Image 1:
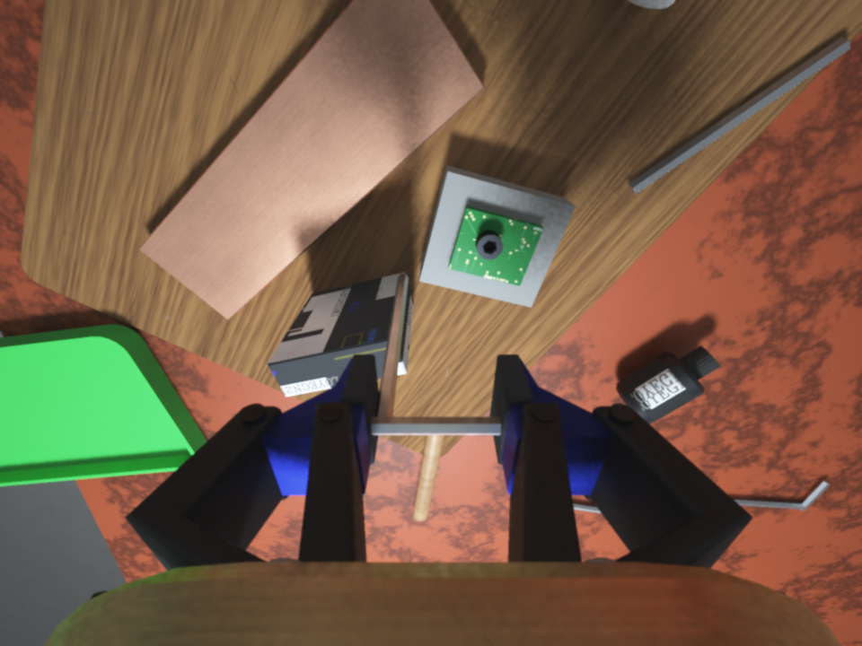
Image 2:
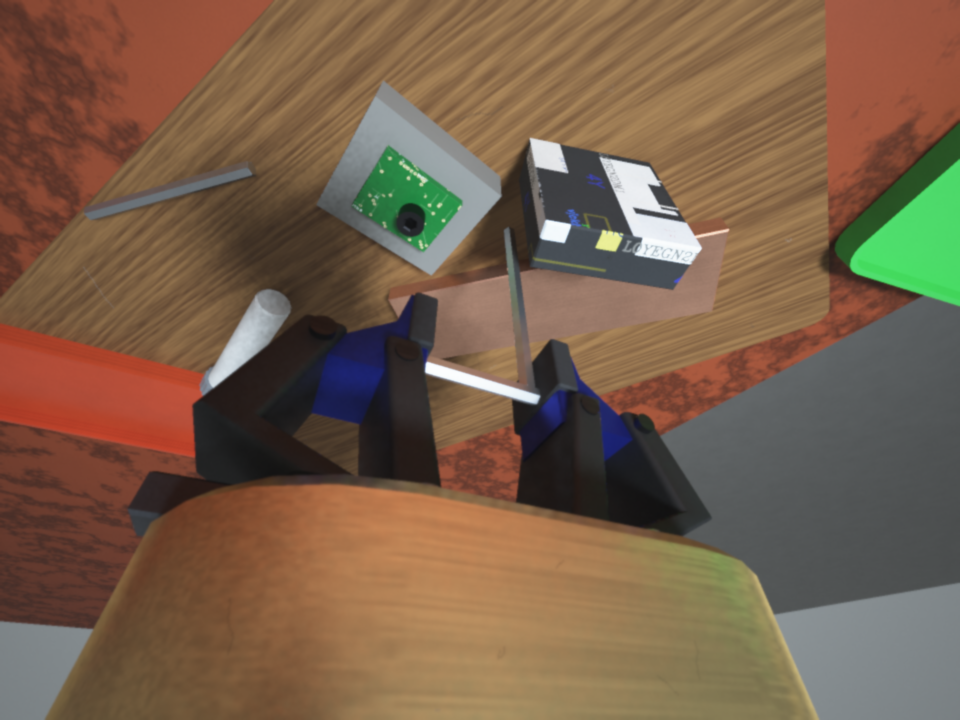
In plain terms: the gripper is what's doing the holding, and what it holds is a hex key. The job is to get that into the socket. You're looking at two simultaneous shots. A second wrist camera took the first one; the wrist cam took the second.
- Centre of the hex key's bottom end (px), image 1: [403, 277]
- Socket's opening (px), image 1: [489, 247]
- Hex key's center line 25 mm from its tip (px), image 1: [398, 309]
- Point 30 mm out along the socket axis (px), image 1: [502, 279]
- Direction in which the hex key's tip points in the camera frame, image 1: [0.00, -0.55, 0.84]
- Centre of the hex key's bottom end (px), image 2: [509, 231]
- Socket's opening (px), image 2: [410, 224]
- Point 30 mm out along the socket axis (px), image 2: [399, 275]
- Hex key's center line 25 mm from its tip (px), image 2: [513, 270]
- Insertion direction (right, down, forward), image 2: [0.00, -0.75, 0.66]
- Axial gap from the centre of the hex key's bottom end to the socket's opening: 0 mm
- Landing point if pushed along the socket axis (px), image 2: [509, 231]
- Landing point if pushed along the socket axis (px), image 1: [403, 277]
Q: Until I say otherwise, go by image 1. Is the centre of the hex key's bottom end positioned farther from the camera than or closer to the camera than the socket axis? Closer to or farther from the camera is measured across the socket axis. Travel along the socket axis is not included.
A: Farther
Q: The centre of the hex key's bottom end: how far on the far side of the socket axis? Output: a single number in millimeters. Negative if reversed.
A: 9
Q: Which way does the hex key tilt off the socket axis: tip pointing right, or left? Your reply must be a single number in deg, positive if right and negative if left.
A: 0
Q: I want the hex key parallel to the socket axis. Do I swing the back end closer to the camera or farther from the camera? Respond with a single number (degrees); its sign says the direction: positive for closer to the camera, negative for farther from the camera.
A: 3
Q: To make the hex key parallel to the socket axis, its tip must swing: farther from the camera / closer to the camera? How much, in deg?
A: 3° farther
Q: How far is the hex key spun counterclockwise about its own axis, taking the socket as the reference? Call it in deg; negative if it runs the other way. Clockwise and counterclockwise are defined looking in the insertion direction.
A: 14
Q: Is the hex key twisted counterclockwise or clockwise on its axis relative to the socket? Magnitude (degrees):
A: 14° counterclockwise
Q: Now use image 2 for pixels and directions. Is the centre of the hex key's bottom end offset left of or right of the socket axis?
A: Right
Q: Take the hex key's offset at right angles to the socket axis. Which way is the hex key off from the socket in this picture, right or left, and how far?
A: Right, 36 mm
